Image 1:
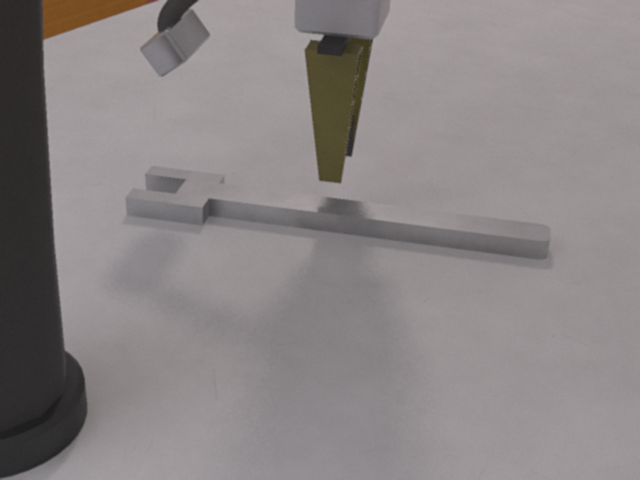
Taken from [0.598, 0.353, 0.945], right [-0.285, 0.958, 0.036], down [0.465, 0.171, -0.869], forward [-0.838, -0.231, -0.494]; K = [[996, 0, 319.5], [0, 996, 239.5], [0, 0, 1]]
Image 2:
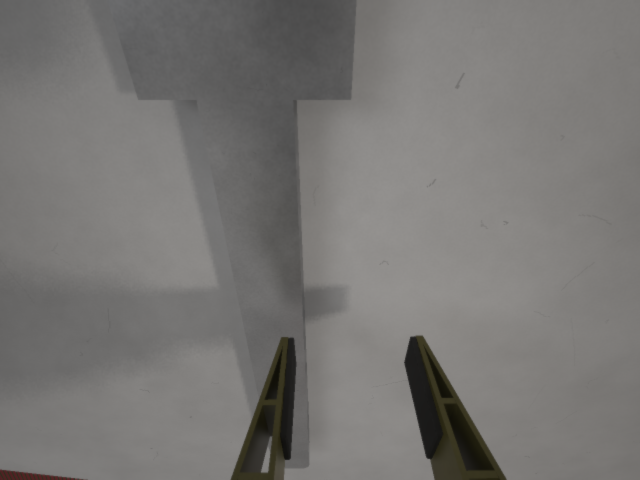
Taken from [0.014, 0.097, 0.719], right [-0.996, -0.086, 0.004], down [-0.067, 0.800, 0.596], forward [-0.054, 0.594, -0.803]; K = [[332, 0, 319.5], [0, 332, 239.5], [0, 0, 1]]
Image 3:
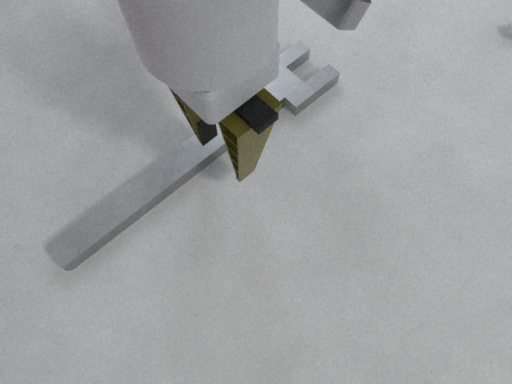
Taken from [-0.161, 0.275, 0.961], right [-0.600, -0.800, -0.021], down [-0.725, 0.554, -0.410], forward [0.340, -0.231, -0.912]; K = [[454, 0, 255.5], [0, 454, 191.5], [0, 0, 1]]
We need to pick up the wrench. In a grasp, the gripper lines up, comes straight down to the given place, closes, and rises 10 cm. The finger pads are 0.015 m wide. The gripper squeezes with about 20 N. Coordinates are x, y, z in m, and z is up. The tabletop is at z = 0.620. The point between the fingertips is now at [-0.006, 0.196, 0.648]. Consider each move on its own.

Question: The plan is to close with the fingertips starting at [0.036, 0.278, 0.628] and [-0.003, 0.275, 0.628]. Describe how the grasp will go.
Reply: It swings in the fingers, since they grip too far from its center of mass.

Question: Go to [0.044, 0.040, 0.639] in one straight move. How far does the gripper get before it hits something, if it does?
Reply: All the way

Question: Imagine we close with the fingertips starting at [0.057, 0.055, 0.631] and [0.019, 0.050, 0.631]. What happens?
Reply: The fingers miss it, and close on air.

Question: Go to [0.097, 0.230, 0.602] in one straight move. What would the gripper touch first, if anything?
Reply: The wrench

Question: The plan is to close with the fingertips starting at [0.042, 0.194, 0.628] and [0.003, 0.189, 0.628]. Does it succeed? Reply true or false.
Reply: true

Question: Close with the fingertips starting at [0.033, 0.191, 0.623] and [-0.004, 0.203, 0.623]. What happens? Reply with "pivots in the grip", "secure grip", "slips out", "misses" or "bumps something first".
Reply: bumps something first

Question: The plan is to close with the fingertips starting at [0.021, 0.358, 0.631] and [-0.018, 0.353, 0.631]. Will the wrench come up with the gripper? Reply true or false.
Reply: false

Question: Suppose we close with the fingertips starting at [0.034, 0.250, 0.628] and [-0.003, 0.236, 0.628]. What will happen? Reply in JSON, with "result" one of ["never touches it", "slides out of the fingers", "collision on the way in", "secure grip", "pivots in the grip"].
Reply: {"result": "pivots in the grip"}

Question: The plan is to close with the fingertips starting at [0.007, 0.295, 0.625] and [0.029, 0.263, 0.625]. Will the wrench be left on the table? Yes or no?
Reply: Yes

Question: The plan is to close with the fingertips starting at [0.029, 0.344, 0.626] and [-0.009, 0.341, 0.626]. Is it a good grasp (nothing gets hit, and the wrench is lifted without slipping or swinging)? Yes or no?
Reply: No

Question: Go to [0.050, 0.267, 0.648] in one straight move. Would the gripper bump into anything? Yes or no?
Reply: No

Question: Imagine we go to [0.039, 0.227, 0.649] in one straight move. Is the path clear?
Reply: Yes
